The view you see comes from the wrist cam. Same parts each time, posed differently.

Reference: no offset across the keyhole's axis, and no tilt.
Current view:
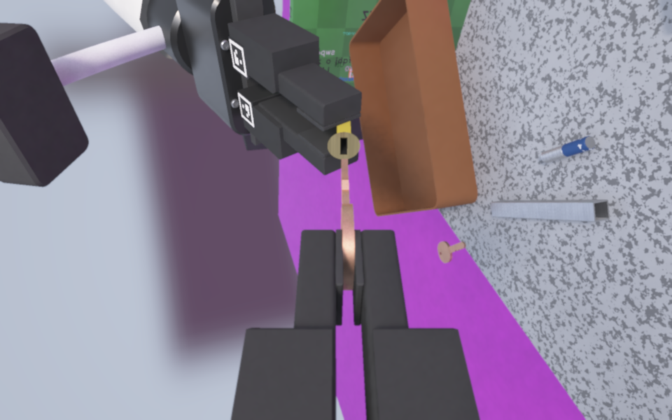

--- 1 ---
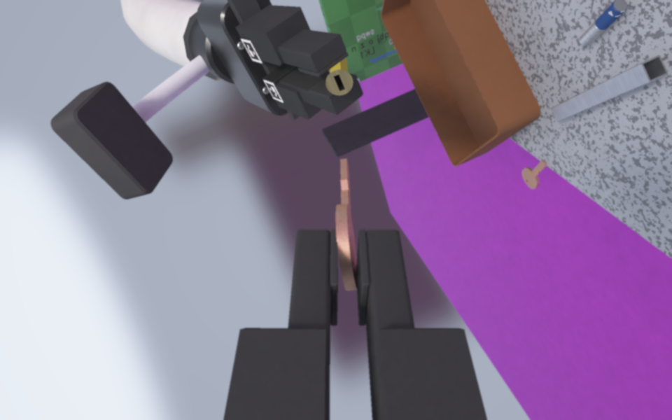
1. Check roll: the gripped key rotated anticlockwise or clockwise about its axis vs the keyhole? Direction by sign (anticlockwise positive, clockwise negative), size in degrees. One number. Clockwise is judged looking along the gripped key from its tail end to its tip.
-13
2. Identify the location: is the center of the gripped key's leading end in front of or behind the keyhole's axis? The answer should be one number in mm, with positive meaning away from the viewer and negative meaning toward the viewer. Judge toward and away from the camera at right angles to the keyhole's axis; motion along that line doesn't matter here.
4
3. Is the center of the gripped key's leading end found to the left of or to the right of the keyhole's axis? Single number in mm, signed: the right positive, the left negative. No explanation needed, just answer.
1
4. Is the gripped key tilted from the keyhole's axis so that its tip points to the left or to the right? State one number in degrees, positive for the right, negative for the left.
0
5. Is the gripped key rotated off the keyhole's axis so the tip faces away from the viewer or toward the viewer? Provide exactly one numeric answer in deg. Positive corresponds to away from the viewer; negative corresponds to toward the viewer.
0
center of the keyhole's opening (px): x=339, y=82
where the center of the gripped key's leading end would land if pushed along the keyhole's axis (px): x=342, y=89

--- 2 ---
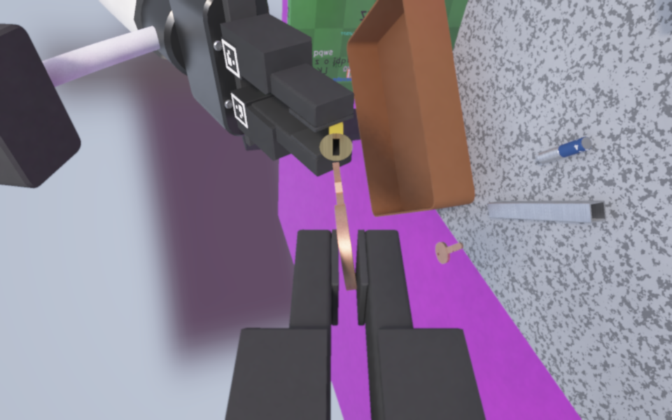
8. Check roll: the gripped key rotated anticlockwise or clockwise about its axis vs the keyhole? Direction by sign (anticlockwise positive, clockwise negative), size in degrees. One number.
8
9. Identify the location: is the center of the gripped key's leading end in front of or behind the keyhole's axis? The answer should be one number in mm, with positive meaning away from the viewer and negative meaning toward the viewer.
2
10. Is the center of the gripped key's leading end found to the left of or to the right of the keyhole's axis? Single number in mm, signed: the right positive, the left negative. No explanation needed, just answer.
0
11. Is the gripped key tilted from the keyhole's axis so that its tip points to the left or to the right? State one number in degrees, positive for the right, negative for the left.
-4
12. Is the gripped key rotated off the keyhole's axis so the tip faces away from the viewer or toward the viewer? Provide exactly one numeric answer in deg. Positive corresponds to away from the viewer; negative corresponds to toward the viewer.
2
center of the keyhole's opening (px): x=336, y=147
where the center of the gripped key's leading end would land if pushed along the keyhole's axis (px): x=336, y=151

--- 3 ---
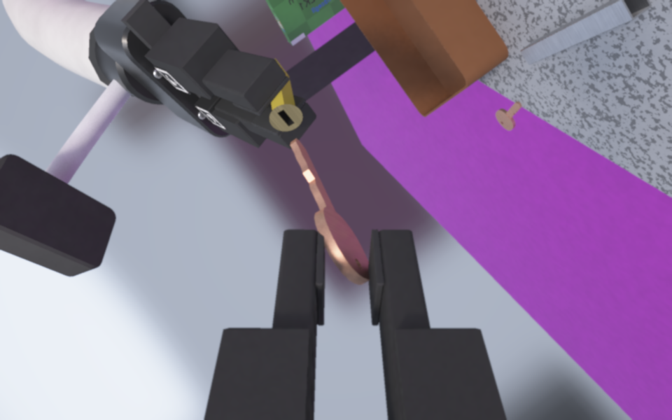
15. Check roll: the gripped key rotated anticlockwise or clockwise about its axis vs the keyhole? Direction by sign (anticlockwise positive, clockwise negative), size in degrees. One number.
2
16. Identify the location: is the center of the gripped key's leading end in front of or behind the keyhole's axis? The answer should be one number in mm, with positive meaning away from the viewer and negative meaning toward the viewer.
-6
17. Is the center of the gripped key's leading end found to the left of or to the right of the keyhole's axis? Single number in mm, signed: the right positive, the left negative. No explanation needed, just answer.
2
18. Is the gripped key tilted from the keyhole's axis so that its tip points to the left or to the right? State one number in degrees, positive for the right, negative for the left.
-11
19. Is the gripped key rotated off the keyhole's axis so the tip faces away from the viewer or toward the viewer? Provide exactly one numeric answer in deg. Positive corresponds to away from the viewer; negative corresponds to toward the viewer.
-10
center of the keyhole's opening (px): x=286, y=118
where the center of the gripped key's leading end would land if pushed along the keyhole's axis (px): x=288, y=105
